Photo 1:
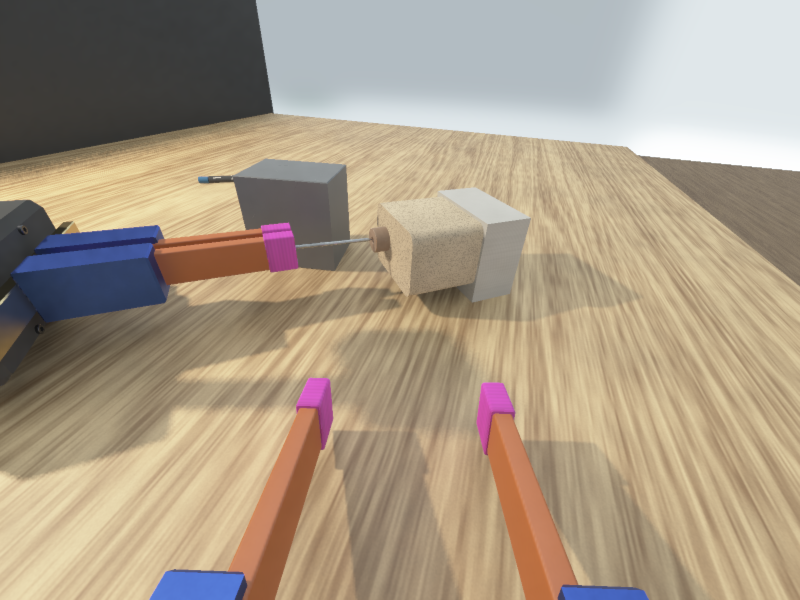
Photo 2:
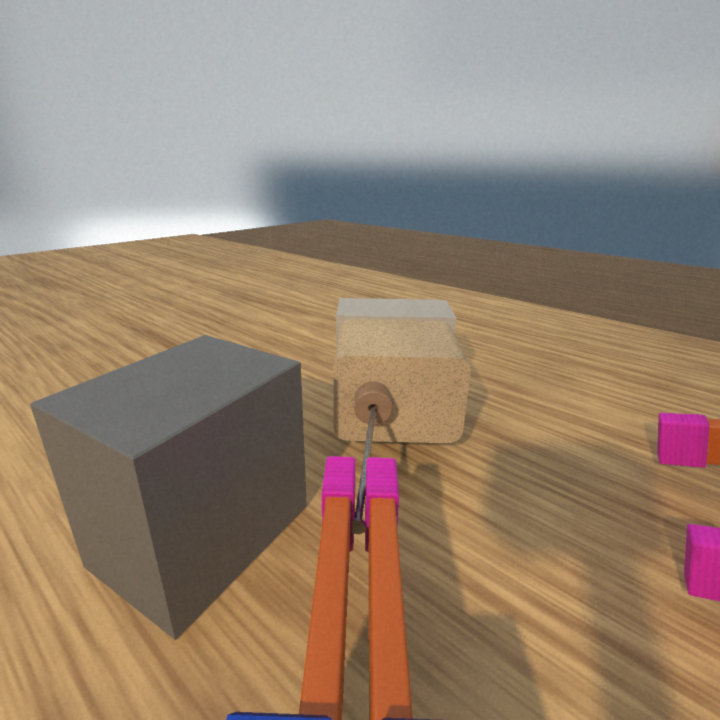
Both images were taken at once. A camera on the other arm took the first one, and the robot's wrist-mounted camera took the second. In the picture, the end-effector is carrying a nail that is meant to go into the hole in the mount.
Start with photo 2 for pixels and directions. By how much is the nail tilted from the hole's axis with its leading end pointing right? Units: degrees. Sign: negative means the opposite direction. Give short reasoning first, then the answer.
Leading end at (373, 407)
50 mm back along its center line: (362, 484)
If it were straight, that would be at (375, 484)
The difference has a component of 12.5 px left
At about 3.01 px/mm, that's 12.5 / 3.01 = 4.2 mm
Its tail end leans asin(4.2 / 50) = 5° that way, so its leading end points right
Answer: +5

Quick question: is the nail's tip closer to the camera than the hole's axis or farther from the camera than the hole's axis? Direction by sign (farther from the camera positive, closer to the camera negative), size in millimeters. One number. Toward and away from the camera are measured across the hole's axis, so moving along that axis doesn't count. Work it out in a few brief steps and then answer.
Photo 2: leading end at (373, 407), hole at (373, 408)
Photo 1: leading end at (372, 239), hole at (372, 240)
Let g be the gap along the axis, d the offset away from photo 2's camera, and s the offset to the right in photo 2
s ≈ 0.1 mm
In photo 2 it looks -0.8 mm out along the axis: 0.52 g + 0.86 d = -0.8
In photo 1 it looks 0.0 mm out along the axis: 0.96 g + 0.12 d - 0.26 s = 0.0
Solving: g = 0.2 mm, d = -1.0 mm
Answer: -1.0

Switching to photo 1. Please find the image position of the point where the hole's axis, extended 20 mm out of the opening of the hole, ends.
(344, 244)

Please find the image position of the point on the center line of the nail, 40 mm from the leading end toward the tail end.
(312, 245)

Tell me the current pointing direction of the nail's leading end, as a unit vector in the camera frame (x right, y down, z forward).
[0.95, -0.15, 0.27]

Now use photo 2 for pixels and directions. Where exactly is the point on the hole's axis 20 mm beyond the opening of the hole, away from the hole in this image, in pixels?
(373, 435)

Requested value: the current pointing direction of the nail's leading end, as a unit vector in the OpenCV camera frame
[0.11, -0.40, 0.91]

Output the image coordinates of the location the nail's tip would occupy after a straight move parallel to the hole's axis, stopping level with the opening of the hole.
(373, 406)

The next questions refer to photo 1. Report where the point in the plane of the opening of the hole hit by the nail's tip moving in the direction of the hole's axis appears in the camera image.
(372, 239)
